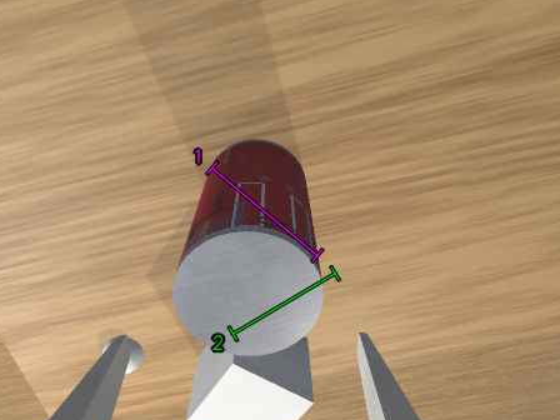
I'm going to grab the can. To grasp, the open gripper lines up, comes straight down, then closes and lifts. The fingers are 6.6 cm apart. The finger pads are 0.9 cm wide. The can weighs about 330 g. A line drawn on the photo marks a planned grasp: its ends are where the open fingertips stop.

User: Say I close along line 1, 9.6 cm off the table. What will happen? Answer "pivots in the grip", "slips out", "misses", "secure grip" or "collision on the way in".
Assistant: collision on the way in
